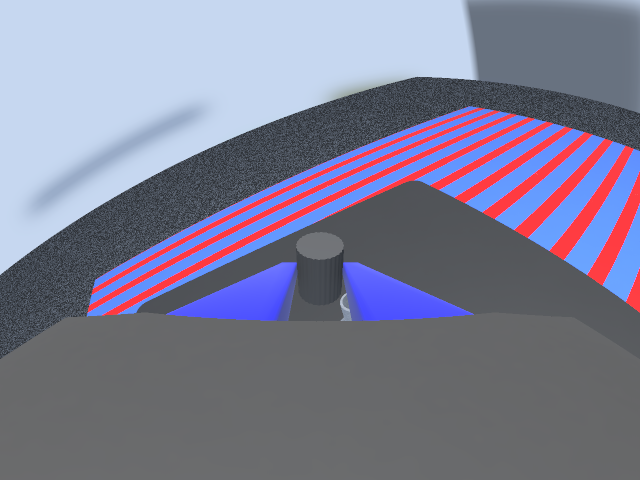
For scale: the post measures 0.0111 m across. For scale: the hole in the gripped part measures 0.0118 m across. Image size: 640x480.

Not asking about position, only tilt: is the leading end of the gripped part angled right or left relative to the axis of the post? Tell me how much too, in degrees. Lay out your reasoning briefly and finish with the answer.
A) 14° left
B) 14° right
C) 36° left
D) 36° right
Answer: Leading end at (320, 290)
20 mm back along its center line: (320, 245)
If it were straight, that would be at (305, 247)
The difference has a component of 14.9 px right
At about 3.03 px/mm, that's 14.9 / 3.03 = 4.9 mm
Its back end leans asin(4.9 / 20) = 14° that way, so its leading end points left
Final answer: A
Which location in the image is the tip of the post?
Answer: (353, 300)
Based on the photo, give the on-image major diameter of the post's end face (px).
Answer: 29 px
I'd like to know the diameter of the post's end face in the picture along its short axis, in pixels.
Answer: 21 px
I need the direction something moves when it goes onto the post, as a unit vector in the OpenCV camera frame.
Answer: [0.25, 0.79, 0.56]
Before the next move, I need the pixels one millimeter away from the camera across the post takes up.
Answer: 1.9
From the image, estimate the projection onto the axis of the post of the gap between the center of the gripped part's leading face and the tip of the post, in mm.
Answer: 8.9 mm
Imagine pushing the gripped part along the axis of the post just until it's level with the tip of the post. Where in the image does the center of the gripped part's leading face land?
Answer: (325, 305)
